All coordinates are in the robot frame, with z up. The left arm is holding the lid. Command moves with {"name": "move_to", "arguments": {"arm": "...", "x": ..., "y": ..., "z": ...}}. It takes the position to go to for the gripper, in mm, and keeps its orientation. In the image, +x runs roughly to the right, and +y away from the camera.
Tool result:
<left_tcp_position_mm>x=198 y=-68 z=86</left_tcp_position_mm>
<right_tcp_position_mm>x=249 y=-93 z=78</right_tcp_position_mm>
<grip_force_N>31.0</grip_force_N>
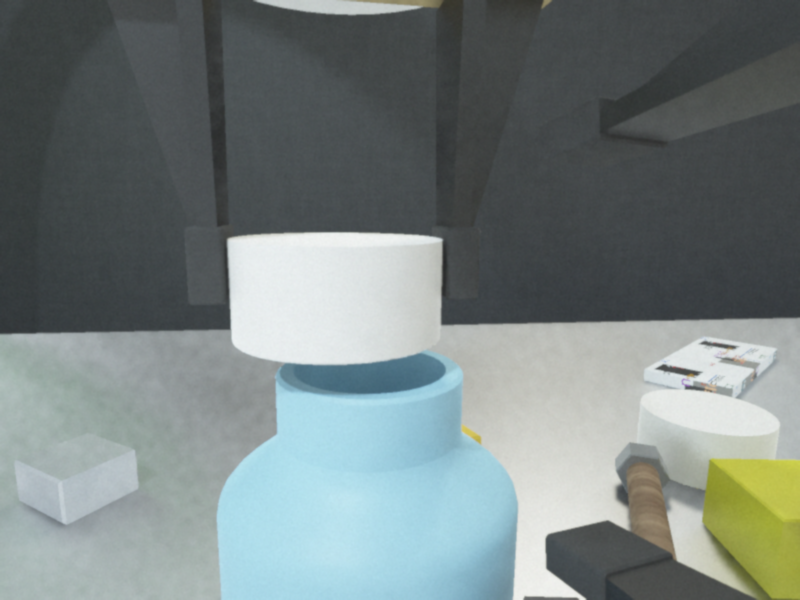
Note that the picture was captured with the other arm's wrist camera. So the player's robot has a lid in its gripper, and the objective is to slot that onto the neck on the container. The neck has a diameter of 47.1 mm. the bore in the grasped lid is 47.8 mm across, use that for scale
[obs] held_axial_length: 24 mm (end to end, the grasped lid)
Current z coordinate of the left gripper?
86
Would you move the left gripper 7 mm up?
{"name": "move_to", "arguments": {"arm": "left", "x": 198, "y": -68, "z": 93}}
